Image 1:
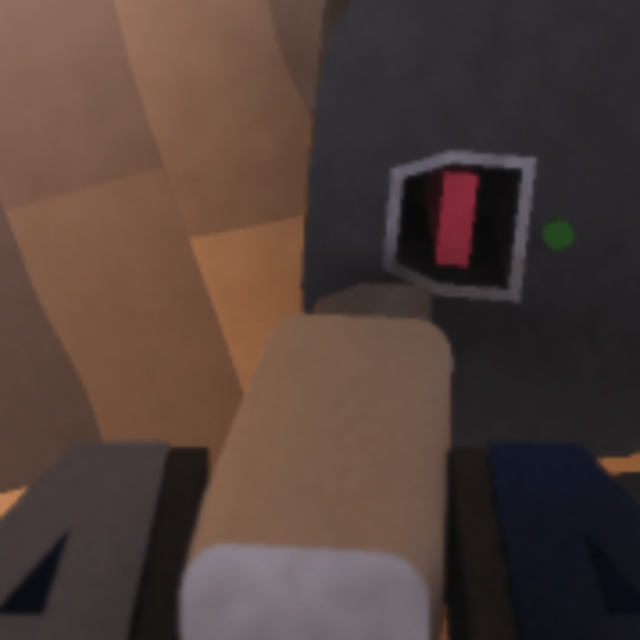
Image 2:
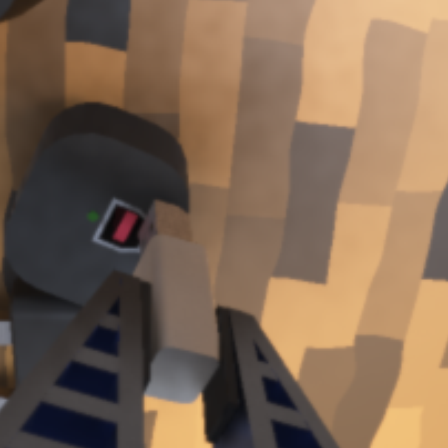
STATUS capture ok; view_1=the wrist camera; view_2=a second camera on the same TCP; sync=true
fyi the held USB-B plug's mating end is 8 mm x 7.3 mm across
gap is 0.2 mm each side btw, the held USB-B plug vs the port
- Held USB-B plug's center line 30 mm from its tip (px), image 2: [175, 338]
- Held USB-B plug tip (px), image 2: [165, 220]
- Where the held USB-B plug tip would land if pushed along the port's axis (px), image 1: [371, 315]
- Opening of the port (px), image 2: [125, 228]
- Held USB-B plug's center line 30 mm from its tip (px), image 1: [324, 588]
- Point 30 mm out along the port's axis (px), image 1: [507, 492]
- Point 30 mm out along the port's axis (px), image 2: [120, 321]

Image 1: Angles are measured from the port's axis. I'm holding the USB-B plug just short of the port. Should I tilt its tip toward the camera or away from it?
Toward the camera.

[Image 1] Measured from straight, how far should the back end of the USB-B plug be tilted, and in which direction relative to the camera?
8°, away from the camera

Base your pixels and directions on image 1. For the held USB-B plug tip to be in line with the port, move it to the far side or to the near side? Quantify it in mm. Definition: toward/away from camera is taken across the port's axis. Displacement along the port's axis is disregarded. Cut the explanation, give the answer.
Near side, 5.7 mm

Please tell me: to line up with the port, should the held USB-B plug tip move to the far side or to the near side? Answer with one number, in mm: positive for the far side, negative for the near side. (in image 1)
-5.7
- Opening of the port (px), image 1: [457, 224]

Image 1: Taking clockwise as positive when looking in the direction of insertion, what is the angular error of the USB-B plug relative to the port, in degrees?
-5°

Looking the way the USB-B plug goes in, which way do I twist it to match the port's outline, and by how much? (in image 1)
Clockwise, 5°
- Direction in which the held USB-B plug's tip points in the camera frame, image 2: [-0.04, -0.69, 0.73]

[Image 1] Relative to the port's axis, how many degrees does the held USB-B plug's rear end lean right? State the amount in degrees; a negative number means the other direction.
-5
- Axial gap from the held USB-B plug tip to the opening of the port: 3.9 mm

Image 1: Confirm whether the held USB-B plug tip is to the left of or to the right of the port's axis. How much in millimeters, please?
Left, 6.3 mm
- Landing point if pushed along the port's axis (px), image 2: [164, 210]
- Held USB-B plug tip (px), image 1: [373, 344]

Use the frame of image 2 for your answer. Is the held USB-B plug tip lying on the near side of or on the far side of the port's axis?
Near side

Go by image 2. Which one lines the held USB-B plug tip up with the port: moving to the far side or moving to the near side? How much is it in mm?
Far side, 4.1 mm
